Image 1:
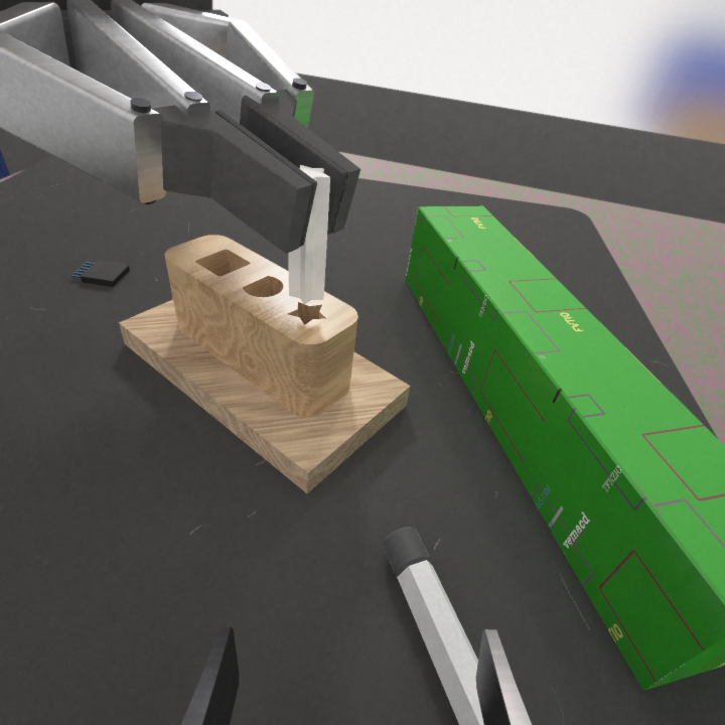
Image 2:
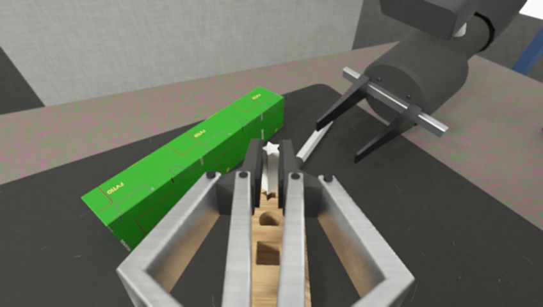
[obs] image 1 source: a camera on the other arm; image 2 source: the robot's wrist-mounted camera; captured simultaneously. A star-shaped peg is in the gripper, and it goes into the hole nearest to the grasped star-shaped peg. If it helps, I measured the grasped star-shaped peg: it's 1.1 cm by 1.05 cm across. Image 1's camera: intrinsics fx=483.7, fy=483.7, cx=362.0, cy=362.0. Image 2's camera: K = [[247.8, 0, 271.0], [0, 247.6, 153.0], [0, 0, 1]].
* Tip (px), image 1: [307, 294]
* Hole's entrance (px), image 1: [307, 312]
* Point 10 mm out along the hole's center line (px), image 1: [308, 286]
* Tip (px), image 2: [270, 188]
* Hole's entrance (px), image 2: [270, 193]
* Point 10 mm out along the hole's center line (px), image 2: [270, 184]
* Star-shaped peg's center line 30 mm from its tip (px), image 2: [271, 158]
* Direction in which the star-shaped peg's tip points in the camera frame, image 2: [-0.01, 0.71, 0.71]
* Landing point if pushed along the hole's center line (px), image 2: [270, 194]
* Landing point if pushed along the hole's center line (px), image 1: [306, 312]
